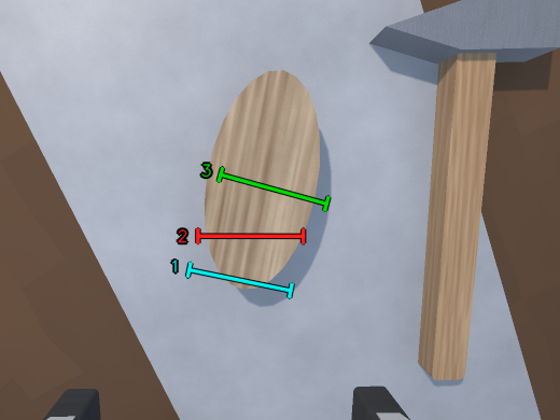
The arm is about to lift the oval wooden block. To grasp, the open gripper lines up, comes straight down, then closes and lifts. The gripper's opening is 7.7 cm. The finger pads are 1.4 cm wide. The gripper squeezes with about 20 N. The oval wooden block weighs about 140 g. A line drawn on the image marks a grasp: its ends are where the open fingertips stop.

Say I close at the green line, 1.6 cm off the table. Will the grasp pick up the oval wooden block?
No
